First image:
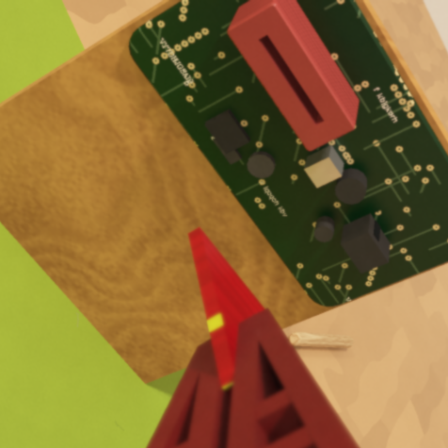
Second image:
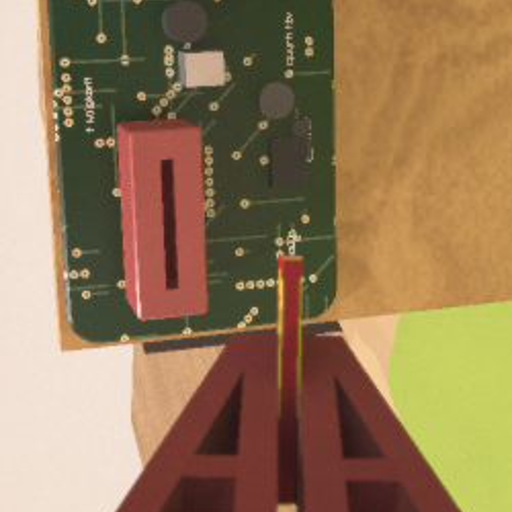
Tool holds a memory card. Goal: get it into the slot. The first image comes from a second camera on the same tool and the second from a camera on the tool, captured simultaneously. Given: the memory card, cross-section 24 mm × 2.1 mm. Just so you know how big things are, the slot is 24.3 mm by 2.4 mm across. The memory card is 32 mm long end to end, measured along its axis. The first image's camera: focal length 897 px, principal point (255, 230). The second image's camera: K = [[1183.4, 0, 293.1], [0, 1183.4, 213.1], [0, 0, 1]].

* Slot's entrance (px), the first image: (292, 81)
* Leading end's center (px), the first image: (232, 277)
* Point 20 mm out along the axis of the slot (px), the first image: (279, 122)
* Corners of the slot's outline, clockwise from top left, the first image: (258, 39), (267, 34), (324, 121), (315, 125)
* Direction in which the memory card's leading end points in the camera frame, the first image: [-0.19, -0.60, 0.78]
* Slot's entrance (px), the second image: (169, 225)
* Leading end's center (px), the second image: (284, 352)
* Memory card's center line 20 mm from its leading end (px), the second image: (287, 368)
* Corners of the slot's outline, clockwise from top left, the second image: (160, 159), (173, 158), (179, 288), (166, 290)
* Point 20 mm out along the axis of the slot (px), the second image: (193, 249)
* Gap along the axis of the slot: 75 mm
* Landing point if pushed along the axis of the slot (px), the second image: (165, 228)
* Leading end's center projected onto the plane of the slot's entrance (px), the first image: (293, 77)

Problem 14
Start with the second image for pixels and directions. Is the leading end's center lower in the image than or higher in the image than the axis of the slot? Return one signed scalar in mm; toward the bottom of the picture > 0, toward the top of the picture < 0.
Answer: +1

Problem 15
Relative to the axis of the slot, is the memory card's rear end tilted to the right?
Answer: No

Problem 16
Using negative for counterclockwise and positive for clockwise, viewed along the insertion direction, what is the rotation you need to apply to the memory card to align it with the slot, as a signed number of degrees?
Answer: -5°

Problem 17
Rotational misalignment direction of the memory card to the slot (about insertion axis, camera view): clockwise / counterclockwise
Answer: clockwise

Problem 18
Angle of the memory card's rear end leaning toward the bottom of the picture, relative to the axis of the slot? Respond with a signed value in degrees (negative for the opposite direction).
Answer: -13

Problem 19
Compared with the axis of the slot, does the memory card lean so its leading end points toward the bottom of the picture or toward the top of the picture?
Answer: Down

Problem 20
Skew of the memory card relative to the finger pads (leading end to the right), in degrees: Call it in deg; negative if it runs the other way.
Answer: 0

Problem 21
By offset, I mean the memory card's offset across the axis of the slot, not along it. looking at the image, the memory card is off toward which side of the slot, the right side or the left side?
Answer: the left side

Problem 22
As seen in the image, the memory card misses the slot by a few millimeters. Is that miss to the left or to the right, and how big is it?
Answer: To the left, 1 mm

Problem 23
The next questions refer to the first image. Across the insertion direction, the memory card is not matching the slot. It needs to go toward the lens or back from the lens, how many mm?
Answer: Back from the lens, 1 mm.

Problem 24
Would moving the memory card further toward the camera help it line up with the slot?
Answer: No
